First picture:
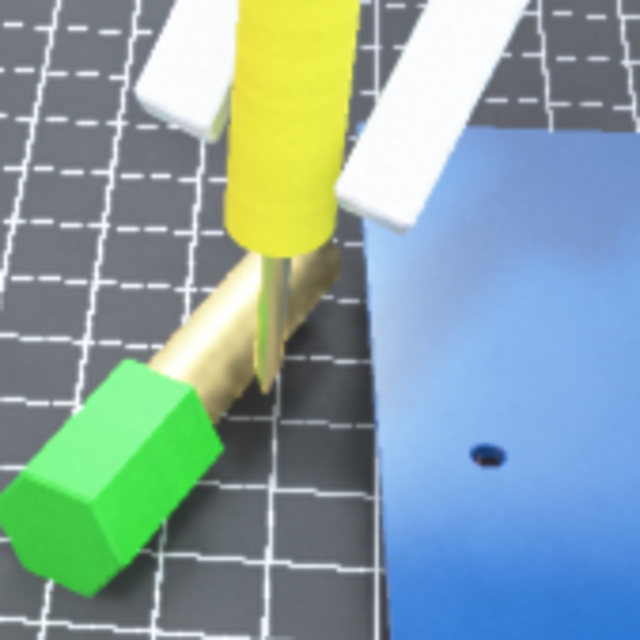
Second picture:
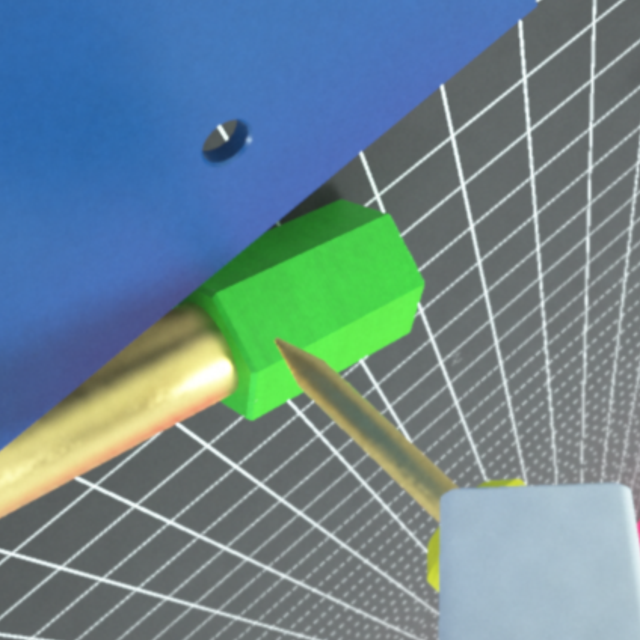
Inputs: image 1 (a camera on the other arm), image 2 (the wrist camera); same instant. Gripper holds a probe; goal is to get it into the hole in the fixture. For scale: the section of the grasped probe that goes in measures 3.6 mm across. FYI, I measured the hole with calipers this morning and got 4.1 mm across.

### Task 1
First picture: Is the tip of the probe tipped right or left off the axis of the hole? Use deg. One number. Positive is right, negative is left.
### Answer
1
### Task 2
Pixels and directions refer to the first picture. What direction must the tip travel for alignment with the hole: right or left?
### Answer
right
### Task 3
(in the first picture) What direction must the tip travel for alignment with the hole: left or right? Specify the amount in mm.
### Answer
right, 28 mm
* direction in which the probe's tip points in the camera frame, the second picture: [-0.72, -0.61, 0.34]
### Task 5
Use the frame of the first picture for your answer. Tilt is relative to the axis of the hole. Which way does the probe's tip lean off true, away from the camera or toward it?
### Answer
Away
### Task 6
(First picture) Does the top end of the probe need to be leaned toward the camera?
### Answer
No
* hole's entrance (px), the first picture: (488, 455)
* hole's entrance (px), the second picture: (227, 143)
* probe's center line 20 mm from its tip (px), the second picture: (415, 472)
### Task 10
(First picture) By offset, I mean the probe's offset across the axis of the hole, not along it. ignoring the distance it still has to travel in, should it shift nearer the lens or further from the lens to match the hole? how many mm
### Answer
nearer the lens, 3 mm
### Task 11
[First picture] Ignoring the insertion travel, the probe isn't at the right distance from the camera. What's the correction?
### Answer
Bring it closer to the camera.
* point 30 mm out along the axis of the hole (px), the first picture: (533, 254)
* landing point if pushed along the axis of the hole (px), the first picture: (264, 403)
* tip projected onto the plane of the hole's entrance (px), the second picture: (265, 327)
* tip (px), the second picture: (276, 339)
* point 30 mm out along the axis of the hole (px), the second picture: (485, 419)
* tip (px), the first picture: (265, 392)
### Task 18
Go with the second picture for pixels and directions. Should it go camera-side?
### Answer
Yes.
